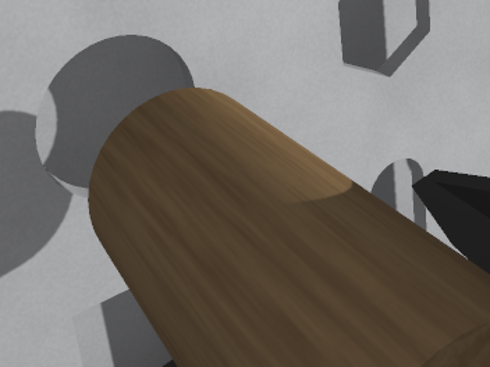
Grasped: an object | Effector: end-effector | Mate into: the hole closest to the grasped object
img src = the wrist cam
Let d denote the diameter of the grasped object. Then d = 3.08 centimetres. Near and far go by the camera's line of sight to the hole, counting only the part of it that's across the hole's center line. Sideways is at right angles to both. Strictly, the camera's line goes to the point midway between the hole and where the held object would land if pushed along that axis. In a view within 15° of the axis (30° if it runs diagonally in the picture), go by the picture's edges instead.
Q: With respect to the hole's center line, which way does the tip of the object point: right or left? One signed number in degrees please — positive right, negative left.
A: 0
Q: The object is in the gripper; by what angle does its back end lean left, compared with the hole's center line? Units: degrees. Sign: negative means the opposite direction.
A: 0
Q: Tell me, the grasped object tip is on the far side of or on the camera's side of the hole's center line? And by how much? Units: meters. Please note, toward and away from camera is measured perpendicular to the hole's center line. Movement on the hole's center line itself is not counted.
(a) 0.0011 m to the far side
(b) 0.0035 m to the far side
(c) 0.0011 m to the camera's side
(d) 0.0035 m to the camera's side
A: a
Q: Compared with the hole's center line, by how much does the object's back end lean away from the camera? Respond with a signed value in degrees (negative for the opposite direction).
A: -3
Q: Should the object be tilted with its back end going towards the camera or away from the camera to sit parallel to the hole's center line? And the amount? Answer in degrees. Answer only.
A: away, 3 deg
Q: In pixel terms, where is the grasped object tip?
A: x=180, y=180
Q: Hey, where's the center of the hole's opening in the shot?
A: x=120, y=118
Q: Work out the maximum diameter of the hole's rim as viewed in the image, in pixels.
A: 177 px
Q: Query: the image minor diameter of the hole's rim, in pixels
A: 145 px
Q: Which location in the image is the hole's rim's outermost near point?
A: x=66, y=62
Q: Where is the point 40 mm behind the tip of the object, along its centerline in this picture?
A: x=341, y=348
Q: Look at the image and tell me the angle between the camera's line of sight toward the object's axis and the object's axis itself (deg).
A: 37 deg
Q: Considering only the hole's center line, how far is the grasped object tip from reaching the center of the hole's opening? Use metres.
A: 0.0231 m
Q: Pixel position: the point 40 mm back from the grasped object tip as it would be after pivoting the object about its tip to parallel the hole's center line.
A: x=352, y=358
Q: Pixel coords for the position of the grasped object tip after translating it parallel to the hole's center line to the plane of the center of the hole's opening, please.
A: x=123, y=121
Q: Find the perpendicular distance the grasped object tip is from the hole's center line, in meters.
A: 0.0011 m
